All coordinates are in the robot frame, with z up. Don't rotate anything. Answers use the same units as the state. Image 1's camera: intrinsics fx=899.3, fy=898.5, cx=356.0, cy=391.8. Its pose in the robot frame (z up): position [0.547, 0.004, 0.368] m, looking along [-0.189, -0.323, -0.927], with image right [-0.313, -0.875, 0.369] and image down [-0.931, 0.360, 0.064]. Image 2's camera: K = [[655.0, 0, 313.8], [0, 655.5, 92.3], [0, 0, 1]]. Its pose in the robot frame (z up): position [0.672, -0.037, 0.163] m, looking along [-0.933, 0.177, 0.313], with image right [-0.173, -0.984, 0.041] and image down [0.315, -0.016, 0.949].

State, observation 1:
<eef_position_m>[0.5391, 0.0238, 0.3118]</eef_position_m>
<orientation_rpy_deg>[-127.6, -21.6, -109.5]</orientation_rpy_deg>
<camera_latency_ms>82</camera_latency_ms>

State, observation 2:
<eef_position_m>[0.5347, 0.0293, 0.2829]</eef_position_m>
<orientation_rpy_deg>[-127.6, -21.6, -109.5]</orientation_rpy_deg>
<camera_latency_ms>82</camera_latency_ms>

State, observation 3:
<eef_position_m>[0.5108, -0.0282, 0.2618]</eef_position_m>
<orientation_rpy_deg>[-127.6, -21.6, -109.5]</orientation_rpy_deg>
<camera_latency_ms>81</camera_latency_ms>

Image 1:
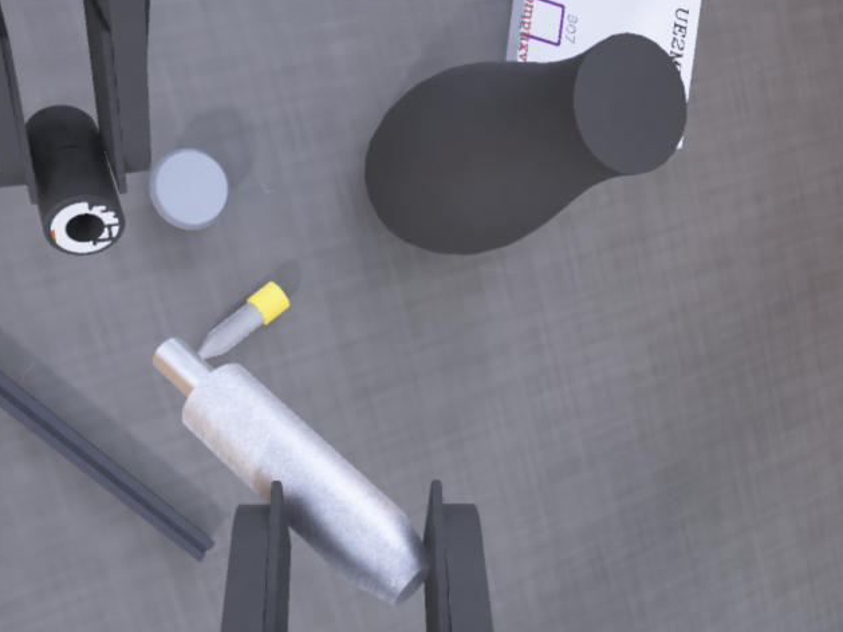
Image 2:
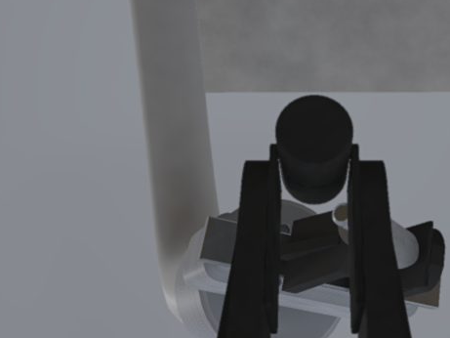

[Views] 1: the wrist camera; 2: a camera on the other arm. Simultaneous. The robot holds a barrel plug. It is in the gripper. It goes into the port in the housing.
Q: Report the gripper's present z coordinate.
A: 0.2618
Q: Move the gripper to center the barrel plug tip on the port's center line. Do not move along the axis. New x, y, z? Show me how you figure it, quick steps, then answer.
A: Now at [0.5108, -0.0282, 0.2618]
Move by [0.0004, 0.0063, -0.0010]
x: 0.5108 + 0.0004 = 0.5112
y: -0.0282 + 0.0063 = -0.0219
z: 0.2618 - 0.0010 = 0.2608
Answer: [0.5112, -0.0219, 0.2608]
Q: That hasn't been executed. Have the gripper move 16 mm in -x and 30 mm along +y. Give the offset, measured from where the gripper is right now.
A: [-0.0160, 0.0300, 0.0000]
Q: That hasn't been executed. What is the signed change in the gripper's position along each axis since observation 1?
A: [-0.0283, -0.0520, -0.0500]
